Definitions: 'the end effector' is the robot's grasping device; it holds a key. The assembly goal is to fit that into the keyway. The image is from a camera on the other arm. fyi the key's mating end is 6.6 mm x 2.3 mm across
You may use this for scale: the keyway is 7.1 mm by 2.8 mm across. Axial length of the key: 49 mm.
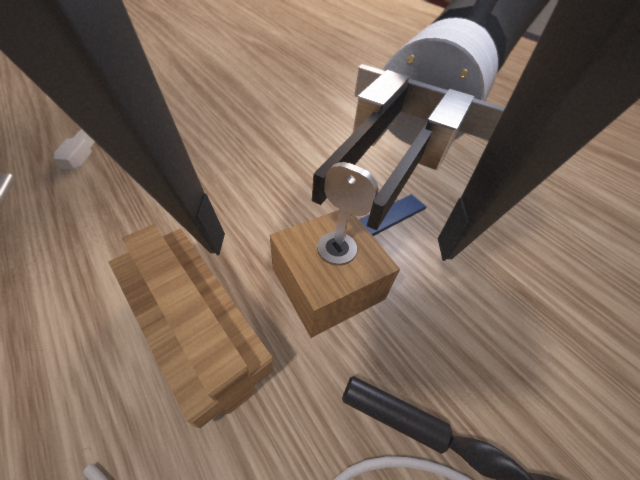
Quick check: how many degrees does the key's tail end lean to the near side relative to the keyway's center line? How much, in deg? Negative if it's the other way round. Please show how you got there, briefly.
Tip at (340, 242)
30 mm back along its center line: (347, 202)
If it were straight, that would be at (347, 202)
The difference has a component of 0.0 px to the near side
At about 1.5 px/mm, that's 0.0 / 1.5 = 0.0 mm
Its tail end leans asin(0.0 / 30) = 0° that way
=> 0

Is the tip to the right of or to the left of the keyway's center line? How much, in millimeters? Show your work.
Tip at (340, 242), keyway at (337, 247)
Gap along the axis ≈ 1.2 mm
Pushed straight in, it lands at (339, 244)
Its miss has a component of 2.0 px right
Scale that way ≈ 1.87 px/mm
Offset = 2.0 / 1.87 = 1.1 mm
=> right, 1.1 mm

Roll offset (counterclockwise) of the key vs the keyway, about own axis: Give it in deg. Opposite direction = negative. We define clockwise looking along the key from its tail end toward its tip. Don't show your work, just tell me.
+31
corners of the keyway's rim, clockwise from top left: (331, 243), (336, 241), (343, 250), (338, 252)
